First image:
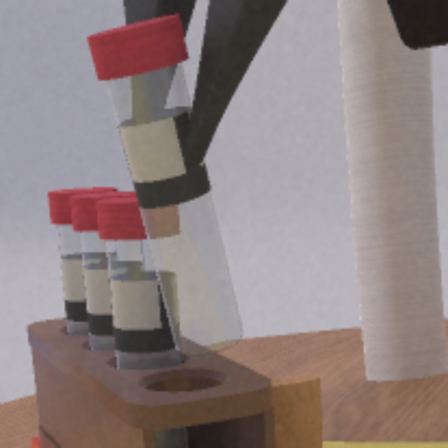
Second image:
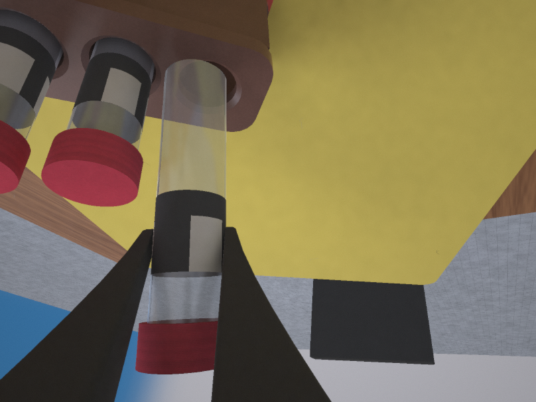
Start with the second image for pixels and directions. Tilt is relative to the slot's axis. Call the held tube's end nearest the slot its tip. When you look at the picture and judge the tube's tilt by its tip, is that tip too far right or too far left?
The tip is too far left.
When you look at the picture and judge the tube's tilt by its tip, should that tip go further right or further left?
The tip should go further right.
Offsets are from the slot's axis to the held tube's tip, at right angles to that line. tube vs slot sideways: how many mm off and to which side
4.1 mm, left
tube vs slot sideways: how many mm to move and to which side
4.1 mm, right
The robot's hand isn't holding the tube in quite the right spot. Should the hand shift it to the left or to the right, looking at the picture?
It should shift it to the right.
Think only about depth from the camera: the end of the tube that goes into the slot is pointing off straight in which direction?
Toward the camera
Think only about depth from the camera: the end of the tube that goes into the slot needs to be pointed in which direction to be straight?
Away from the camera
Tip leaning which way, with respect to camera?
Toward the camera.
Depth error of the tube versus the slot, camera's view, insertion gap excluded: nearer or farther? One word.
nearer
